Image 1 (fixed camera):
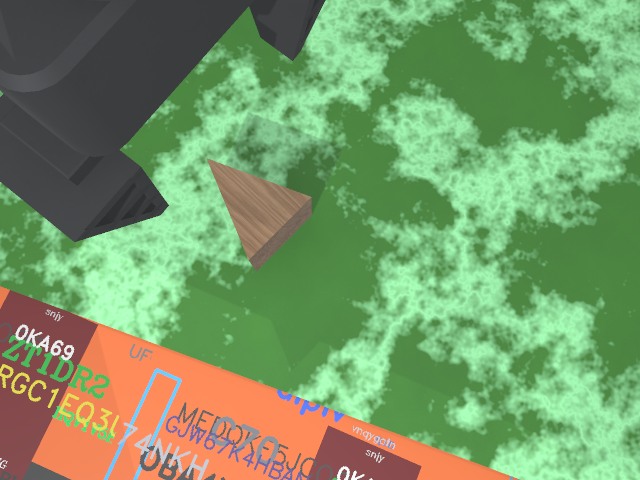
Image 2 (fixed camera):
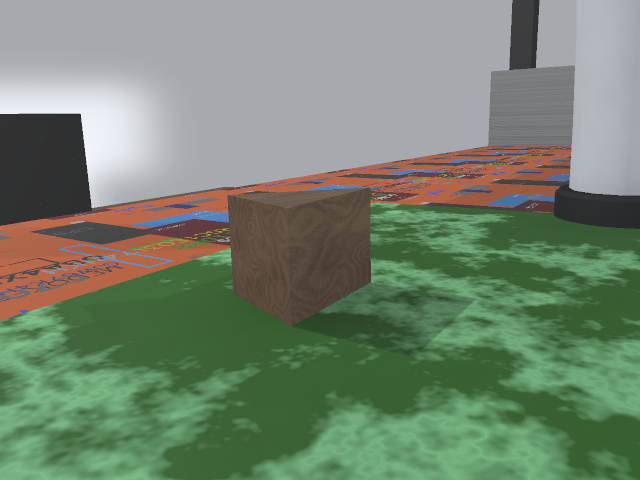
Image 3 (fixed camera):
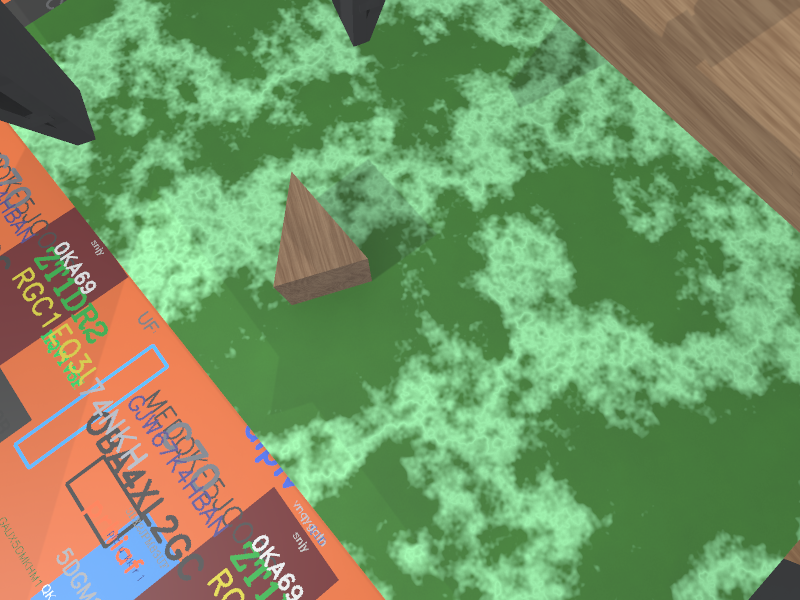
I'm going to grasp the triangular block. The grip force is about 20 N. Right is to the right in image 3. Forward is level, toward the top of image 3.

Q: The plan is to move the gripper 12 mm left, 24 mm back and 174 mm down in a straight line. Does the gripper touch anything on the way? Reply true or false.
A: true
